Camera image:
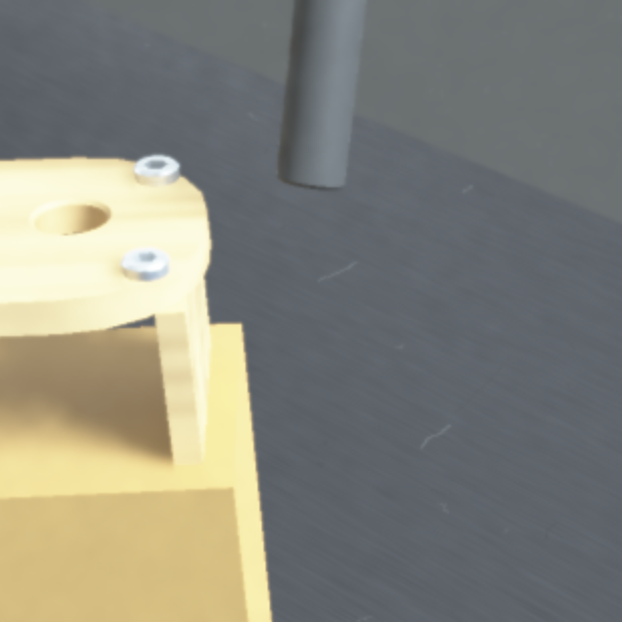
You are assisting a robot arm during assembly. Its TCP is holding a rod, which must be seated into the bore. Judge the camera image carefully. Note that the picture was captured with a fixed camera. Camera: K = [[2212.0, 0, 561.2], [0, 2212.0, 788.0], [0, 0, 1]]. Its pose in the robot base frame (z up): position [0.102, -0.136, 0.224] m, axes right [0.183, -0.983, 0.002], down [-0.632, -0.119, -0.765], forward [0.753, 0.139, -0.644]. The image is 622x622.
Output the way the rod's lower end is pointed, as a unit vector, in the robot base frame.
[-0.32, 0.10, -0.94]
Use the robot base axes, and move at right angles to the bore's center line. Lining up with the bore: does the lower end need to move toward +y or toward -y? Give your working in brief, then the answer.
Move to the right ≈ -24.6 mm, along [0.35, -0.94, 0.00]
Move further from the camera ≈ 4.4 mm, along [0.94, 0.35, 0.00]
y: -24.6 × -0.94 + 4.4 × 0.35 = 24.7 mm
Answer: +y
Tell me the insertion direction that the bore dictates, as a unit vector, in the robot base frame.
[0.00, 0.00, -1.00]
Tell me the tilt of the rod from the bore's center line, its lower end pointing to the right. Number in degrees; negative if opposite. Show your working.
Lower end at [309, 184]
10 mm back along its center line: [321, 83]
If it were straight, that would be at [302, 89]
The difference has a component of 20.5 px to the right
At about 10.02 px/mm, that's 20.5 / 10.02 = 2.0 mm
Its tail end leans asin(2.0 / 10) = 12° that way, so its lower end points to the left
Answer: -12
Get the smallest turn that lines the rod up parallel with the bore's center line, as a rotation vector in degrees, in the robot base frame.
[-6, -19, 0]
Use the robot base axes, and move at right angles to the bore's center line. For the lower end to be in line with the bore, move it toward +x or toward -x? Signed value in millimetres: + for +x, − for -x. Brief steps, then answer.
Move to the right ≈ -24.6 mm, along [0.35, -0.94, 0.00]
Move further from the camera ≈ 4.4 mm, along [0.94, 0.35, 0.00]
x: -24.6 × 0.35 + 4.4 × 0.94 = -4.5 mm
Answer: -4.5
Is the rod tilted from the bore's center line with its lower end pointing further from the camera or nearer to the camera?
Nearer
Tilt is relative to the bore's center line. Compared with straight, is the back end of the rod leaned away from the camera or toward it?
Away from the camera
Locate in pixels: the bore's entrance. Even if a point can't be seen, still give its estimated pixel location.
[70, 216]
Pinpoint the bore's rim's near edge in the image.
[70, 232]
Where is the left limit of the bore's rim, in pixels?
[33, 219]
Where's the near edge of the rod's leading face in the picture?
[313, 189]
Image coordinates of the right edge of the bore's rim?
[107, 213]
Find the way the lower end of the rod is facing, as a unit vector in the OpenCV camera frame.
[-0.16, 0.91, 0.38]
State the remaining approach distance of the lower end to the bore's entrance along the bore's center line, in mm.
3.6 mm
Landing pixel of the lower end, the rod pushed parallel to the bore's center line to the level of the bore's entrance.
[312, 216]
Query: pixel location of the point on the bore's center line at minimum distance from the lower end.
[65, 183]
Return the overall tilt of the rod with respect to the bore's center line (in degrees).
20°
